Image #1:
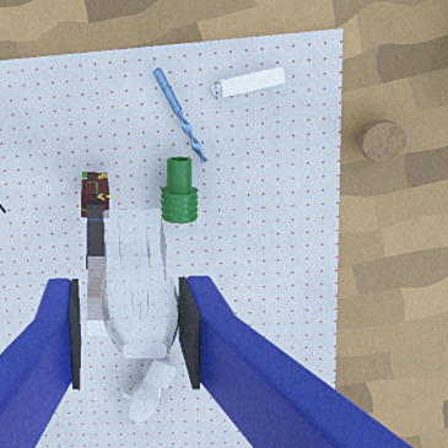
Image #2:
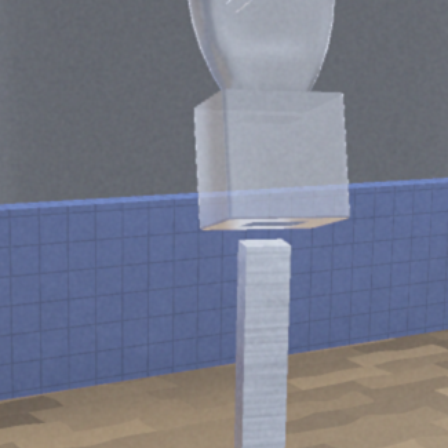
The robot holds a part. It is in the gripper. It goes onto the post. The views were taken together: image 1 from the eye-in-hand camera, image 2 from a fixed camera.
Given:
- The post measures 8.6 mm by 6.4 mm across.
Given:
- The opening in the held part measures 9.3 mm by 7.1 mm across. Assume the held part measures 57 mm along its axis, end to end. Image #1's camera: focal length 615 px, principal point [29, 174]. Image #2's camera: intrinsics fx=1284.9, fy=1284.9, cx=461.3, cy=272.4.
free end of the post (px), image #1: [97, 328]
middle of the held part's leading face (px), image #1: [132, 229]
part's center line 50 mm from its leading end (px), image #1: [142, 332]
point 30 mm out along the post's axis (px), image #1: [98, 370]
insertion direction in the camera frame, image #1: [0.10, -0.24, 0.97]
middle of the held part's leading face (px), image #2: [274, 223]
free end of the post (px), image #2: [264, 243]
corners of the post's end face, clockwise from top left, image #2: [238, 240], [281, 239], [290, 245], [246, 246]
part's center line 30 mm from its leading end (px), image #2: [263, 33]
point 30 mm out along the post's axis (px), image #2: [268, 85]
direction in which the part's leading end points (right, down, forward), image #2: [0.06, 1.00, -0.04]
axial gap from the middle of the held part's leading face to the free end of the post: 12.0 mm
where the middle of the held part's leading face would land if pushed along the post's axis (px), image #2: [272, 298]
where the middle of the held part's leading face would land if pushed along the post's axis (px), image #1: [130, 218]
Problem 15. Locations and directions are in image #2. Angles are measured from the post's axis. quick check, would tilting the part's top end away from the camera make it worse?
yes
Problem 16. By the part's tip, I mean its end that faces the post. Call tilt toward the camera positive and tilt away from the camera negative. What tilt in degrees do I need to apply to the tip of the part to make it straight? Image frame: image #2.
-15°
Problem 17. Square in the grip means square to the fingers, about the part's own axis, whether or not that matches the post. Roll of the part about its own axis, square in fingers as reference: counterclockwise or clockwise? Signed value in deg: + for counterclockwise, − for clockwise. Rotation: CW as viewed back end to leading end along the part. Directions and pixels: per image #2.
0
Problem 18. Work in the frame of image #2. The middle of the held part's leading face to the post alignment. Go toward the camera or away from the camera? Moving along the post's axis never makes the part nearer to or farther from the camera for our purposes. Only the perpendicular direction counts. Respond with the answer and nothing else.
away
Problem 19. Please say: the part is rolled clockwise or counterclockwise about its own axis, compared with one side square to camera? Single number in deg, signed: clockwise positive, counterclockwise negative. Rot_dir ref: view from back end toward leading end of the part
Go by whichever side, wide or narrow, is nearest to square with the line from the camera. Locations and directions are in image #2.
-19
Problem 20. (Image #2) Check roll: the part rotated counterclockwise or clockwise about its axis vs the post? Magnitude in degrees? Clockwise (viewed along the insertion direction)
counterclockwise, 4°
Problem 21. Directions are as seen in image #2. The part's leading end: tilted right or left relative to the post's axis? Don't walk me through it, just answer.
right
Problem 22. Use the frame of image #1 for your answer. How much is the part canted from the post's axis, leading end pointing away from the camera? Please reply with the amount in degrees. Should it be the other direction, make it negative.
-16
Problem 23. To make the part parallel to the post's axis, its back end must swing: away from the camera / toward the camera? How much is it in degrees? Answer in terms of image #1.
toward, 16°
